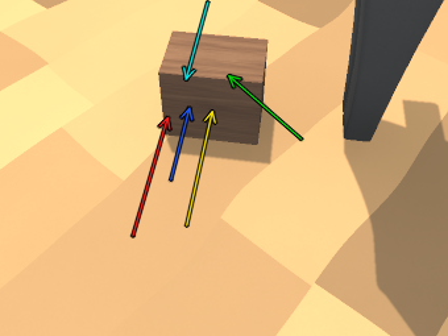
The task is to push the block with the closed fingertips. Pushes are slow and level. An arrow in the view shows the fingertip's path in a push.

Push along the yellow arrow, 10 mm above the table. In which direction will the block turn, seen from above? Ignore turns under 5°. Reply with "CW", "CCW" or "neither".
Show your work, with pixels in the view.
The push goes from (186, 225) to (212, 111).
In the view, it goes mostly up.
The center of mass is at (215, 88). Projected to the push's height, it's at (215, 97).
The push's line passes through the center of mass.
Pushing up, through the center of mass, slides it with almost no turn.
Answer: neither
